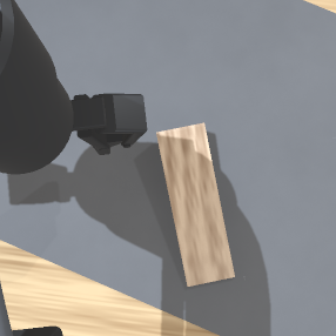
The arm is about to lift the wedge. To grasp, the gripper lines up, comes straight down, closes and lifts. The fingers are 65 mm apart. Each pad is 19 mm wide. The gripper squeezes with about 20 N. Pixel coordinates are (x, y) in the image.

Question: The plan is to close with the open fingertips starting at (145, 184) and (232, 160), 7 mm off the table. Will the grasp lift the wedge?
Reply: Yes
